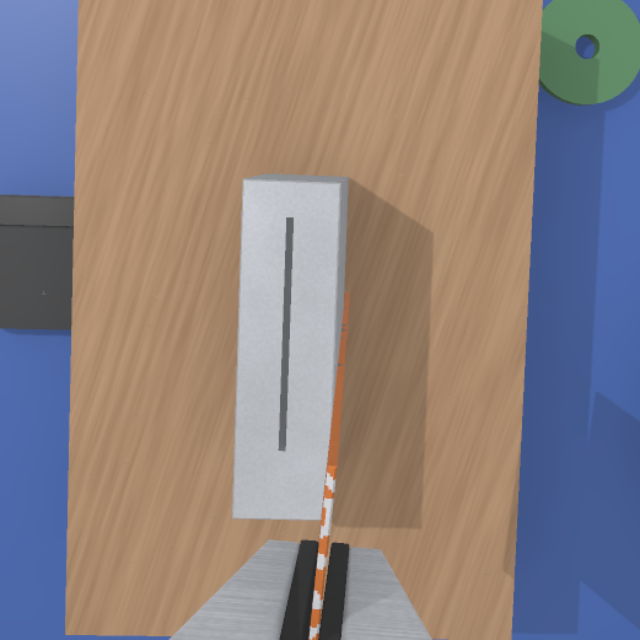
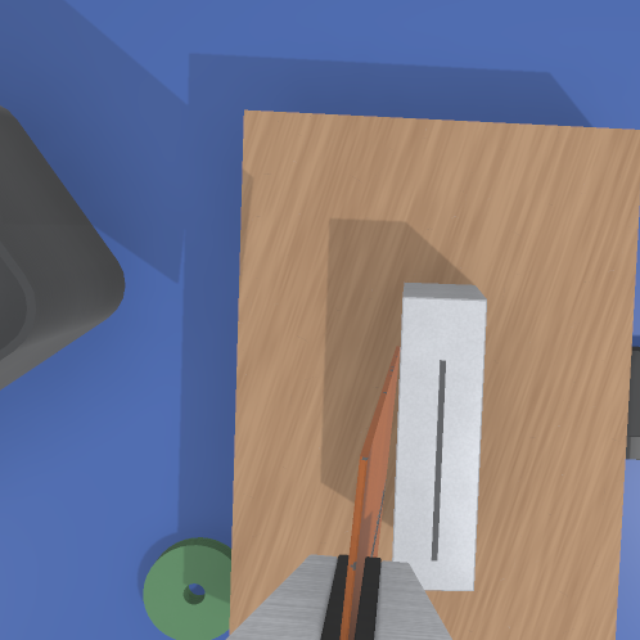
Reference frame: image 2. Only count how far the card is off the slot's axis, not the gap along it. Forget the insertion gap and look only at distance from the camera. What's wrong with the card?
Too close to the camera.
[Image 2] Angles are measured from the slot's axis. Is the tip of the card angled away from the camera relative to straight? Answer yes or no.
yes
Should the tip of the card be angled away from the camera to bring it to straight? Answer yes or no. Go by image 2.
no
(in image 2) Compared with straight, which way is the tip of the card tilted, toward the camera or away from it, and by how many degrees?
Away from the camera, 1.8°
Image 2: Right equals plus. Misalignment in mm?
-12.9 mm
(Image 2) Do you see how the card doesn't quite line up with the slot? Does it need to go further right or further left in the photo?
It needs to go further right.
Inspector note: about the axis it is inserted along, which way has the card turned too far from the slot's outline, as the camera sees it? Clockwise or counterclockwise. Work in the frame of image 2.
clockwise
